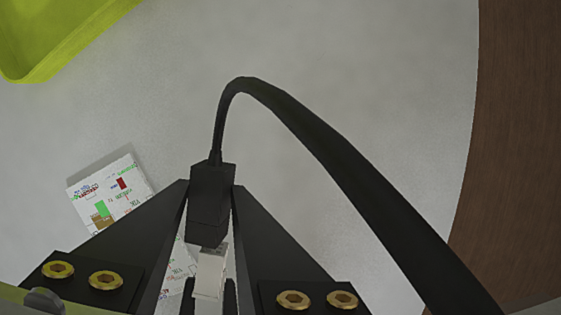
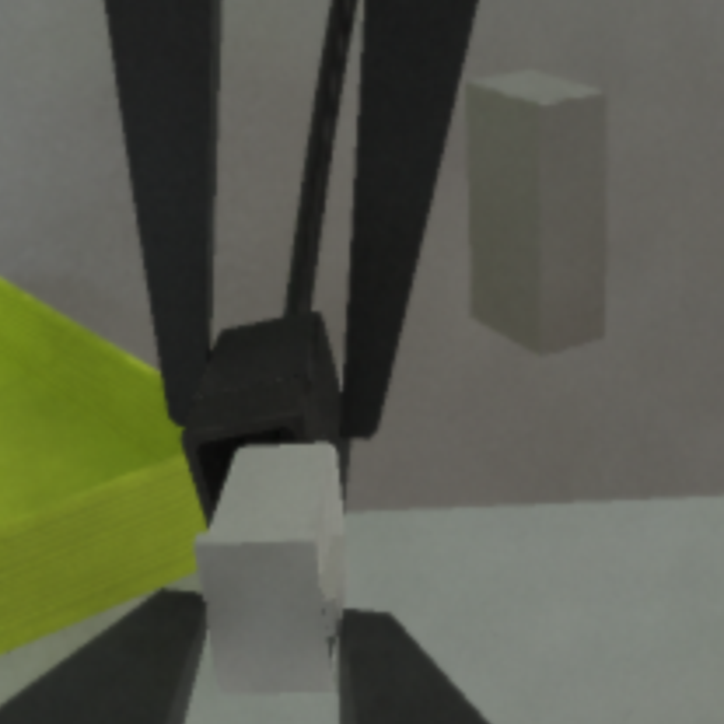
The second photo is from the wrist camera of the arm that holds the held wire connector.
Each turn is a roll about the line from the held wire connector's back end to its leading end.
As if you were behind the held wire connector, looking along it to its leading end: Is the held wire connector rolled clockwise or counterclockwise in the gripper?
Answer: counterclockwise
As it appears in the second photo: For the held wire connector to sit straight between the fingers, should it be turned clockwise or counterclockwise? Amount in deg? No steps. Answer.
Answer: clockwise, 12 degrees
